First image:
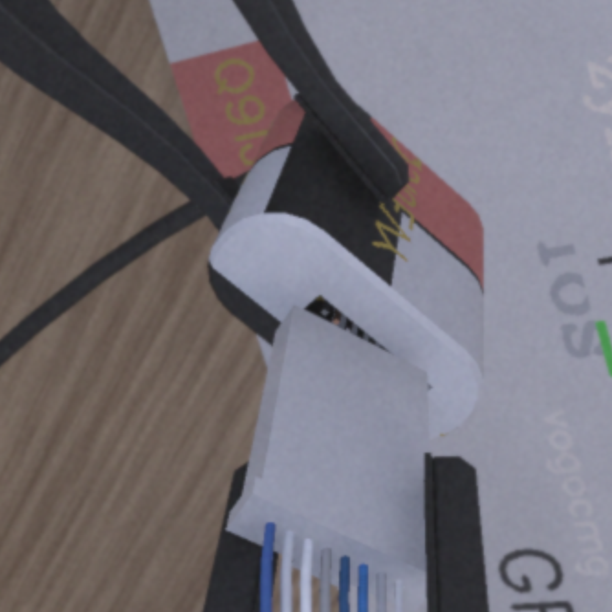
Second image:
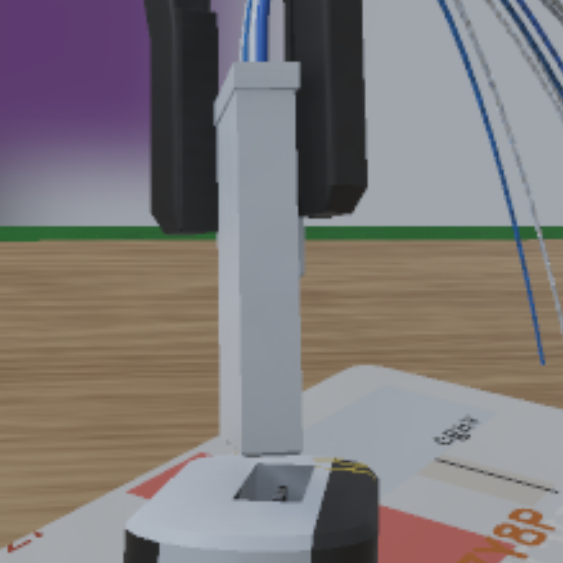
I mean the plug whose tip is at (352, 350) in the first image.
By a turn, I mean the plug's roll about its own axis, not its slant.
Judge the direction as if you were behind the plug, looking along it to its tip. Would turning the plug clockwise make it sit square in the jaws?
No
